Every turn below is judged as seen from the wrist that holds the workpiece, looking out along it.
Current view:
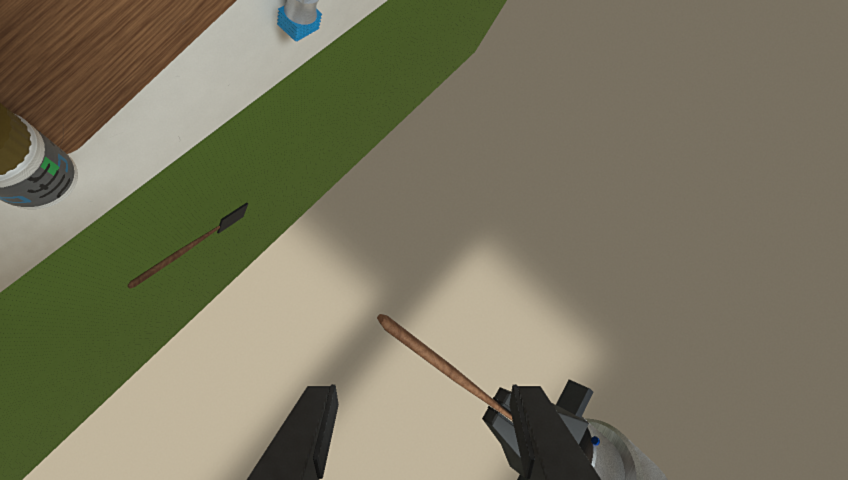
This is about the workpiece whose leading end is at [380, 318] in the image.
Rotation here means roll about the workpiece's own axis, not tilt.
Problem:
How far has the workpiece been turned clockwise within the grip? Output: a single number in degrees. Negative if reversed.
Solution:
-15.3
